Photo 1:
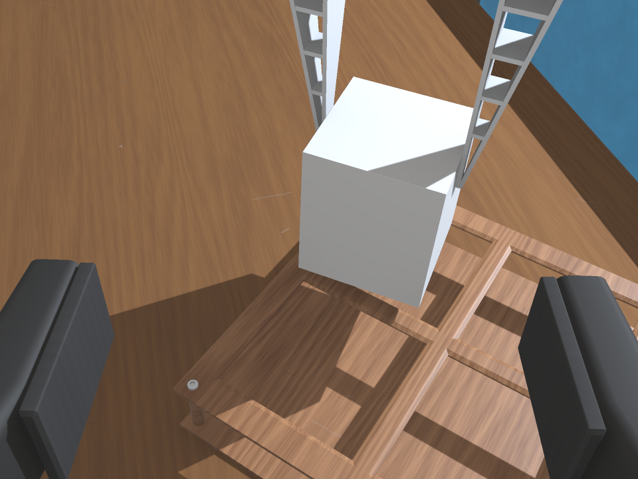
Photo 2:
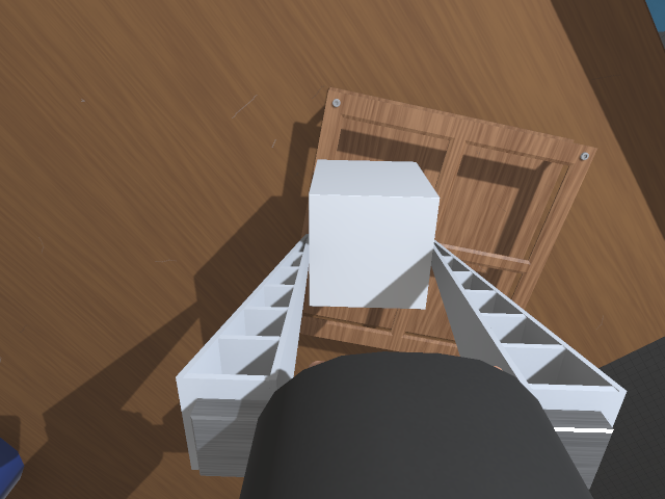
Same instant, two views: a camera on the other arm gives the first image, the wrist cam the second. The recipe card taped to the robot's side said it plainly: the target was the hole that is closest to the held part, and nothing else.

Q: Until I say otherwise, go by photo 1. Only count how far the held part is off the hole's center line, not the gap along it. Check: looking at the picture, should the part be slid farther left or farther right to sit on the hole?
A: Farther right

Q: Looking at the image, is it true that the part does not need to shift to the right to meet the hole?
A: No

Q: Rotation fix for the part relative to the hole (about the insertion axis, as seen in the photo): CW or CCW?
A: CW

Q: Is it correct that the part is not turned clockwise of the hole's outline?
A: Yes

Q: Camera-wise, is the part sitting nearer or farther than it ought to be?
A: nearer

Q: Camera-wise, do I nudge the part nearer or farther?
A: farther

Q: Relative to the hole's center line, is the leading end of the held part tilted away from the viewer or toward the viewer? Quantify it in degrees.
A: 0 deg
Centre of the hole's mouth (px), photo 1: (406, 252)
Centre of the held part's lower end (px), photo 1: (377, 244)
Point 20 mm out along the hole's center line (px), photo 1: (412, 221)
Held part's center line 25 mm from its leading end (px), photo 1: (384, 203)
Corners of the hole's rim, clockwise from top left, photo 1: (380, 190), (492, 240), (437, 326), (315, 265)
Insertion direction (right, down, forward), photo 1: [-0.05, 0.69, 0.72]
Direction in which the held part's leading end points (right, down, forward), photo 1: [-0.04, 0.69, 0.73]
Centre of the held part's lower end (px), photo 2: (364, 207)
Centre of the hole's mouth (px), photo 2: (383, 182)
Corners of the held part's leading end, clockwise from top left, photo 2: (317, 159), (415, 161), (406, 251), (317, 248)
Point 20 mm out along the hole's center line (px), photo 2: (386, 192)
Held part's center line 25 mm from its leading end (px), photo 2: (366, 223)
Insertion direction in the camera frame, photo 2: [0.02, -0.41, 0.91]
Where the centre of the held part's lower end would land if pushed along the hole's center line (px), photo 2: (363, 201)
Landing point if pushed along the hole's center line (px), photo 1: (375, 262)
